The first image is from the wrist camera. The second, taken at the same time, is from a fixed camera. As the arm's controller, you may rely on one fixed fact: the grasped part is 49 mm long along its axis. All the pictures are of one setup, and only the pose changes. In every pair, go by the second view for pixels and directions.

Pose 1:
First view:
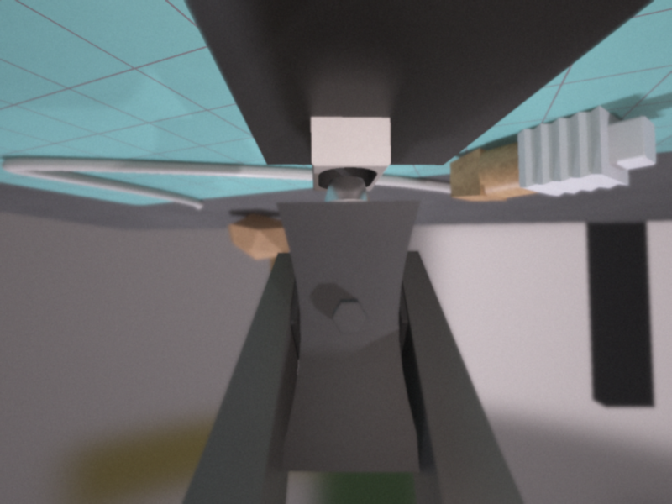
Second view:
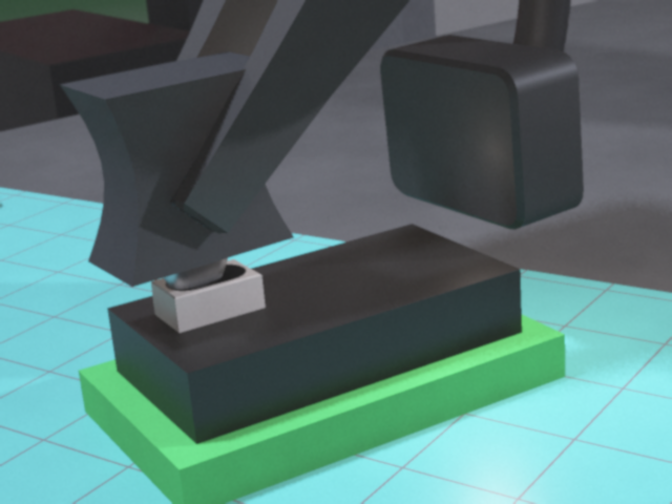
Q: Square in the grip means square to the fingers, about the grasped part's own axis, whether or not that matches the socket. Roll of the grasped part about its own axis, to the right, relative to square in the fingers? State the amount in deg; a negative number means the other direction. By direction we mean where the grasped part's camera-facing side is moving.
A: 0
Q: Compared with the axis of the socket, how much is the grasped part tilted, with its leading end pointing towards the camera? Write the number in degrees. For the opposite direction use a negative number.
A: 0
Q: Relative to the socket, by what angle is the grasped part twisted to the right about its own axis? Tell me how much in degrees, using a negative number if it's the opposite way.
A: +5

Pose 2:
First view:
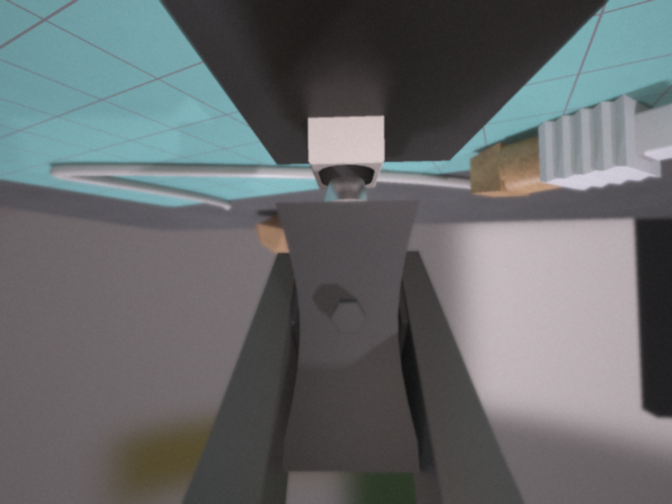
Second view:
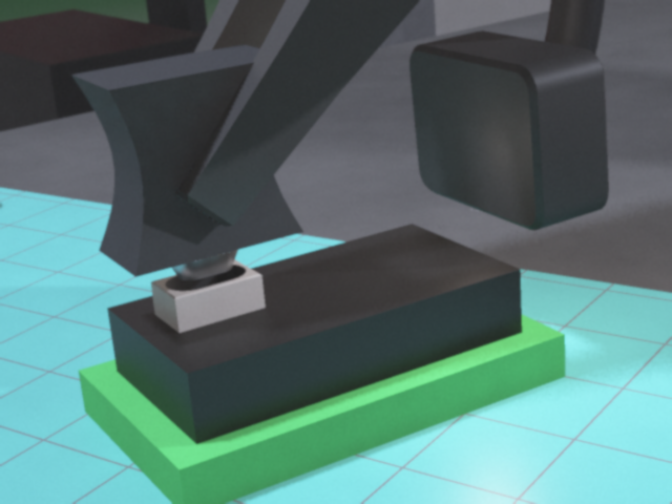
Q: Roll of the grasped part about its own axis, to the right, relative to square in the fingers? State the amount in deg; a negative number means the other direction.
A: 0
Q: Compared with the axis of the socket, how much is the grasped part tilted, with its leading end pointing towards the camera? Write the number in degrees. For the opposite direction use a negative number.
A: 0
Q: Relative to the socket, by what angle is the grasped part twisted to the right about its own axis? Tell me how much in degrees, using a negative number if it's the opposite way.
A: 0

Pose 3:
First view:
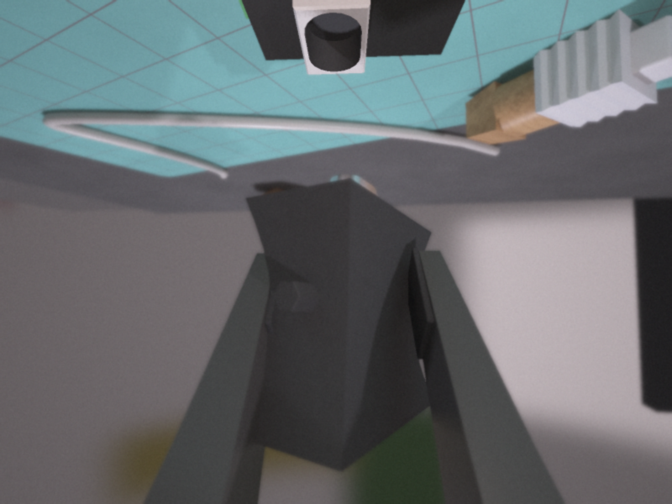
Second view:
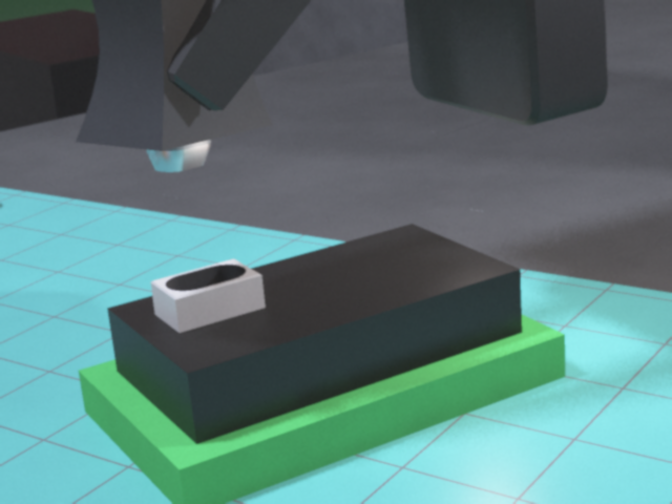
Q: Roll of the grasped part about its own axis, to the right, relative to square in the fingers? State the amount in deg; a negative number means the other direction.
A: +30
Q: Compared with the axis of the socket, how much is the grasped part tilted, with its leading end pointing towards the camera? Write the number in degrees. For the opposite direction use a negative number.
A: +5
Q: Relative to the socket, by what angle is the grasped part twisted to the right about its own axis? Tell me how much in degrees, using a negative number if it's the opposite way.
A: +30

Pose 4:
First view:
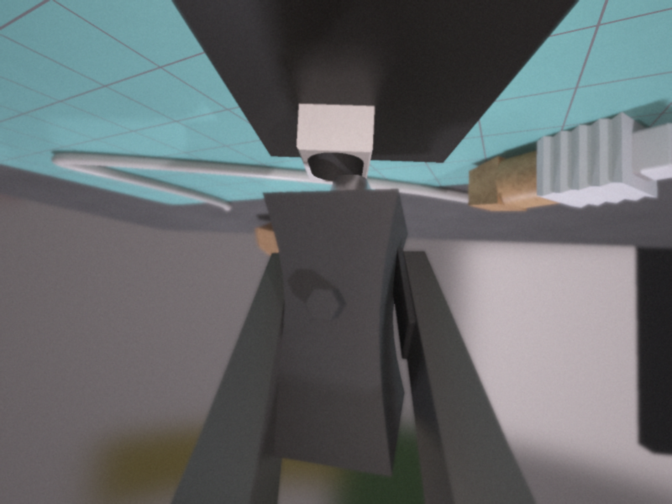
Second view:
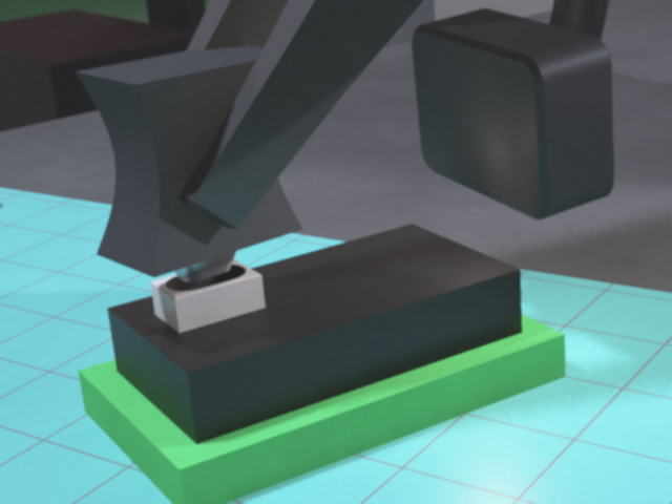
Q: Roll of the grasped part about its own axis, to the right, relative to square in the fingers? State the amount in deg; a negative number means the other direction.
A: +12
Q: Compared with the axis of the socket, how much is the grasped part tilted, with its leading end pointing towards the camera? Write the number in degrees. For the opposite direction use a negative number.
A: 0
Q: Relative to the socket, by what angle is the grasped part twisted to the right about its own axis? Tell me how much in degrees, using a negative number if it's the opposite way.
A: +12

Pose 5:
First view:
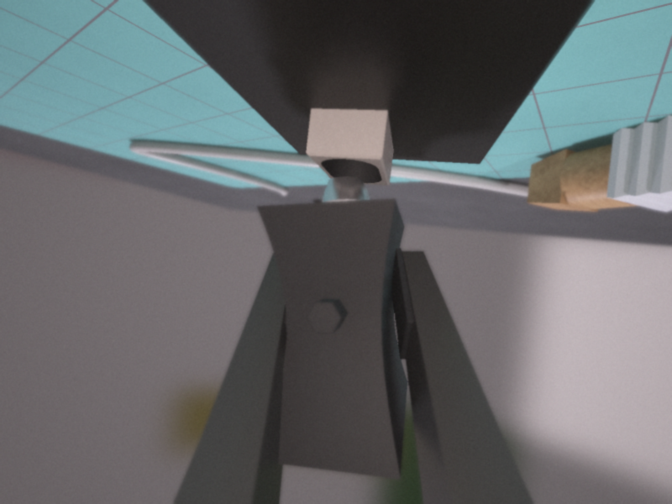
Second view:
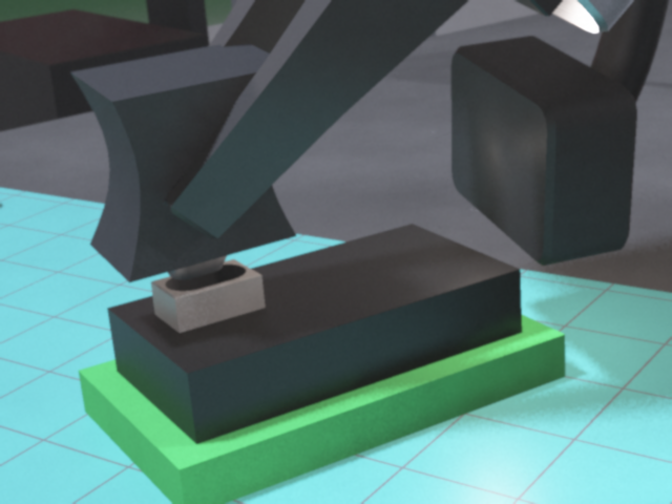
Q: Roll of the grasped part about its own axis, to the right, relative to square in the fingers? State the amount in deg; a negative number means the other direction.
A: +11
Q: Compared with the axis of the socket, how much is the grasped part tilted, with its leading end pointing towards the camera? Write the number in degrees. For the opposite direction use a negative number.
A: -7
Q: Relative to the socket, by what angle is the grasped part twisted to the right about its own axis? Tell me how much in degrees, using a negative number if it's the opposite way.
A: +1
